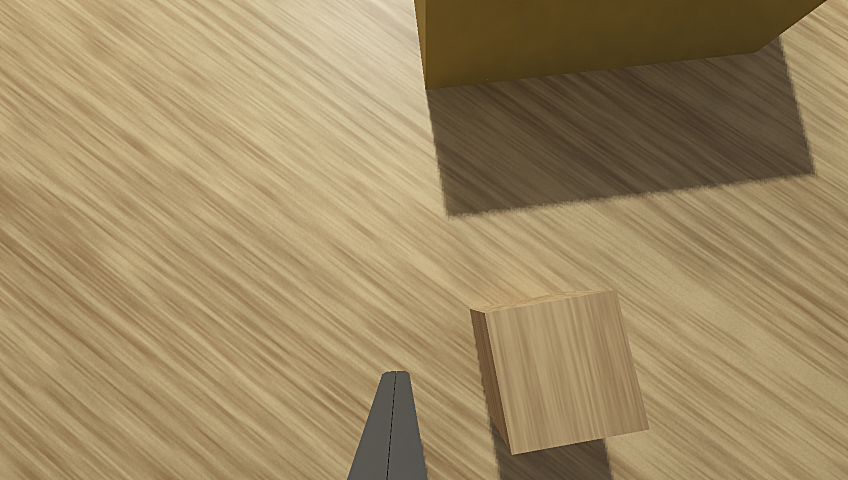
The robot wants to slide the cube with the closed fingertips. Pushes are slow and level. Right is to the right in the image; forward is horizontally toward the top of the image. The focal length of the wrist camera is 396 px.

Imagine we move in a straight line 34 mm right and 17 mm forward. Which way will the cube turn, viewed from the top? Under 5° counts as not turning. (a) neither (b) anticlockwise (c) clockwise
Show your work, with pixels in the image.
The push goes from (396, 375) to (501, 321).
In the image, it goes mostly right.
The center of mass is at (544, 359). Projected to the push's height, it's at (550, 362).
The push's line passes above the center of mass.
Pushing right, above the center of mass, turns it clockwise.
Answer: c

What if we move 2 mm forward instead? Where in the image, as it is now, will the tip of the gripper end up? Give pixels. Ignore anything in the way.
(396, 367)
